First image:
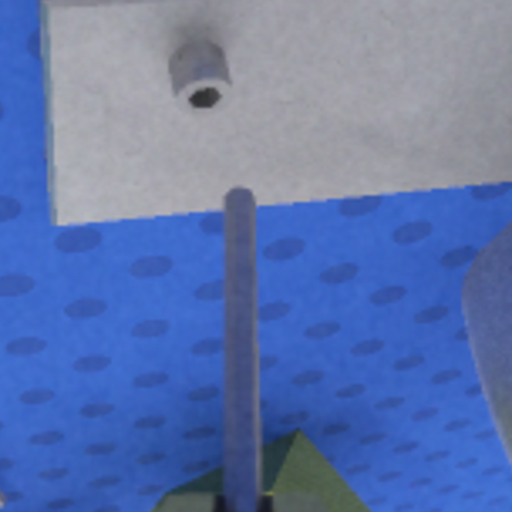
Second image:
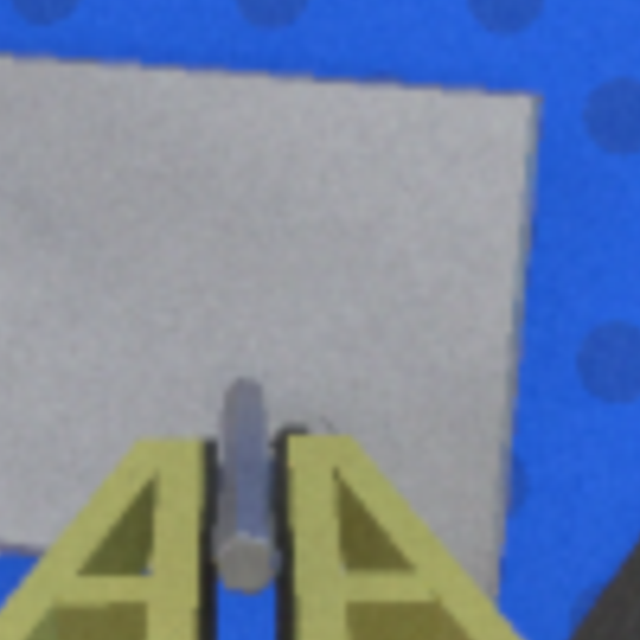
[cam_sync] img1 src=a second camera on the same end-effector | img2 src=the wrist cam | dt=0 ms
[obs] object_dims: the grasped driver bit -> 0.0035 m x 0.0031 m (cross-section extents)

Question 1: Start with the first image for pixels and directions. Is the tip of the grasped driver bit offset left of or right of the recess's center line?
right
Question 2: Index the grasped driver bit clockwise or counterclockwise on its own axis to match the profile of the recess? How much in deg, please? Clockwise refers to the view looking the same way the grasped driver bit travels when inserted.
Unclear from this view: probably between 3° clockwise and 32° counterclockwise. I'd look again from closer, or from another side.
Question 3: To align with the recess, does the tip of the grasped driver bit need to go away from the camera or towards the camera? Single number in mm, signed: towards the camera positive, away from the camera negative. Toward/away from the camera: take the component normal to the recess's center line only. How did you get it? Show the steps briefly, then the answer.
Tip at (239, 196), recess at (204, 98)
Gap along the axis ≈ 12.2 mm
Pushed straight in, it lands at (219, 108)
Its miss has a component of 13.6 px away from the camera
Scale that way ≈ 5.27 px/mm
Offset = 13.6 / 5.27 = 2.6 mm
So: +2.6
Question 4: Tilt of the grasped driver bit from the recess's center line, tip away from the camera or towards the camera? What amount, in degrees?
away, 17°
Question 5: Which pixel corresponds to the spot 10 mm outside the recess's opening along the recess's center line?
(221, 170)
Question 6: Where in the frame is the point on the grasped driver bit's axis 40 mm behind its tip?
(243, 492)
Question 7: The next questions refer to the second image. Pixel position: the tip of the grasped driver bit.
(244, 398)
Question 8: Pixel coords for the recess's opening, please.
(291, 446)
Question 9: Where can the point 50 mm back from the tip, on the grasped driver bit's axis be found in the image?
(245, 516)
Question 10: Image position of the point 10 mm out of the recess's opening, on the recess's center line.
(270, 432)
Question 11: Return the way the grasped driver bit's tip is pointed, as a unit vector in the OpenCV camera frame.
[-0.01, 0.07, 1.00]
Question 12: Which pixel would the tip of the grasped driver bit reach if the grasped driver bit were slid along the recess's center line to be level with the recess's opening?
(271, 417)
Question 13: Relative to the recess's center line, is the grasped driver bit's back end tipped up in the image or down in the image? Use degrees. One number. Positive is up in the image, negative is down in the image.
-15
